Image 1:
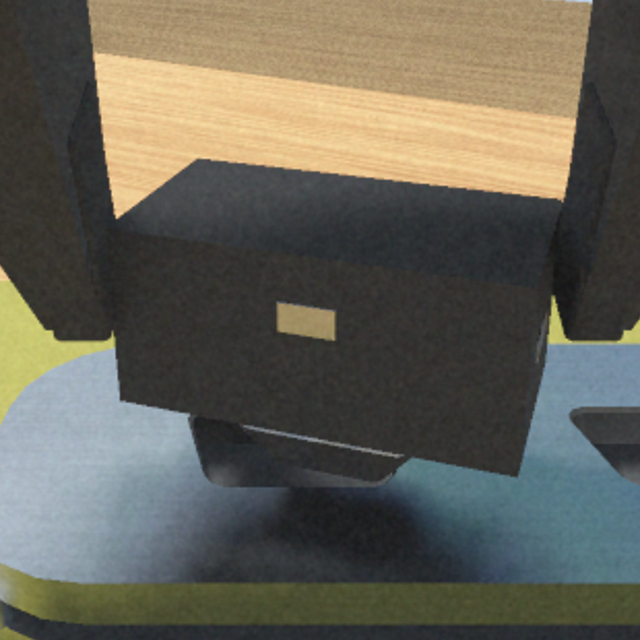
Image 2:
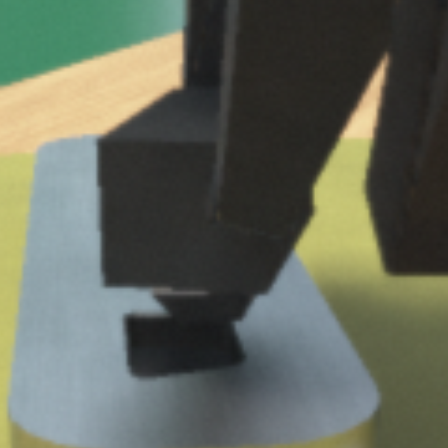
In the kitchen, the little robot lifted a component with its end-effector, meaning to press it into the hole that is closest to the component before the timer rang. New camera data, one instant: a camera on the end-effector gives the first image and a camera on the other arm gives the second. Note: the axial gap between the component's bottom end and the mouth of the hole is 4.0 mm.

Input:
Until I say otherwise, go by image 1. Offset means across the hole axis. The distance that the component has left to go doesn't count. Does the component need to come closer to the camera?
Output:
No.
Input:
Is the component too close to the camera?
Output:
Yes.
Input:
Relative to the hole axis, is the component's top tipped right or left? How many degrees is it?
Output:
0°
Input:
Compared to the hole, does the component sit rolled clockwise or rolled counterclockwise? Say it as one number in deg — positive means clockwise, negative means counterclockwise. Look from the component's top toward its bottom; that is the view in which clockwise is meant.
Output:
18
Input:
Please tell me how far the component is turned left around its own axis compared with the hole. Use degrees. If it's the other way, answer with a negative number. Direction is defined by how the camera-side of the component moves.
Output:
18
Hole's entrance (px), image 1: (300, 444)
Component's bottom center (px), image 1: (338, 449)
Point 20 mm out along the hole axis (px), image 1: (299, 320)
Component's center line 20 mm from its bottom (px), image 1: (340, 318)
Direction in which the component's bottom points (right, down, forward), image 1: [0.00, 0.91, 0.41]
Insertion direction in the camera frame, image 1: [0.00, 0.91, 0.41]
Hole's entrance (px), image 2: (182, 341)
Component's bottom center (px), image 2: (218, 306)
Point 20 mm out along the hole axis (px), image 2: (178, 227)
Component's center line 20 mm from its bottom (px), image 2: (215, 194)
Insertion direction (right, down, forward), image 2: [0.05, 0.98, 0.20]
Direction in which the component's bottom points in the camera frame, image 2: [0.05, 0.98, 0.20]
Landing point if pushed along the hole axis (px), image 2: (219, 328)
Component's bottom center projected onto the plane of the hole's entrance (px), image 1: (338, 474)
